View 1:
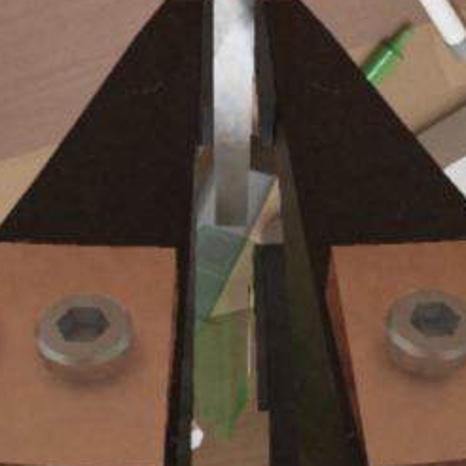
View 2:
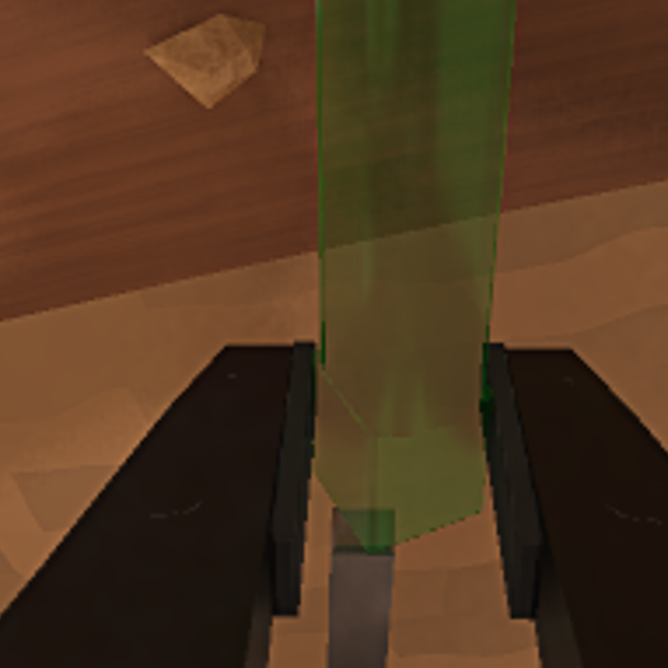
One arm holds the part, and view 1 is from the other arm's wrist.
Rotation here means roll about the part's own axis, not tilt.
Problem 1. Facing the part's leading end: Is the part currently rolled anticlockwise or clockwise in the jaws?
Clockwise
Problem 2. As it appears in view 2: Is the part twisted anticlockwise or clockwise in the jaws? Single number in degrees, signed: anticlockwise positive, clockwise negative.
28
